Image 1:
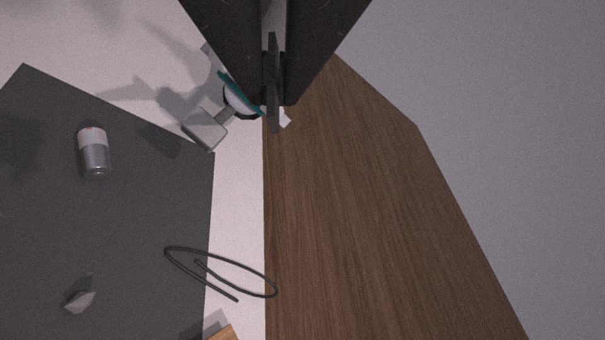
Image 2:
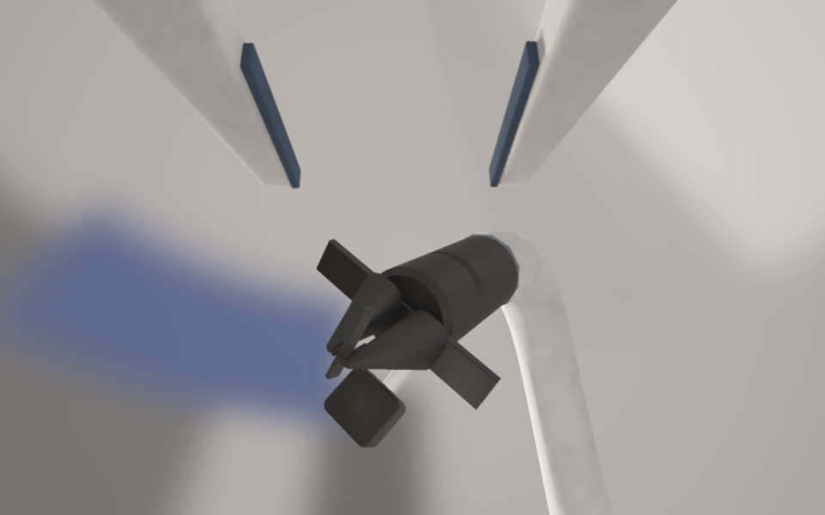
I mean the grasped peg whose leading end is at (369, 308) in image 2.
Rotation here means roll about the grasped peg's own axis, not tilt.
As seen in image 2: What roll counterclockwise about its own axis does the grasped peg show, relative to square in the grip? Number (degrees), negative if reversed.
-13
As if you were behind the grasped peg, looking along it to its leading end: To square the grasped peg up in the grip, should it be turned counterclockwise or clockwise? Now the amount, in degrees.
Clockwise, 13°
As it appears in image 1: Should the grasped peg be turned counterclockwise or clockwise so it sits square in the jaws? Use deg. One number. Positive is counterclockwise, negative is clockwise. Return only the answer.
-13
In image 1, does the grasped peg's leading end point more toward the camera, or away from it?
Away
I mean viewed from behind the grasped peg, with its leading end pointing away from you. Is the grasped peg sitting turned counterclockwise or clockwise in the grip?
Counterclockwise
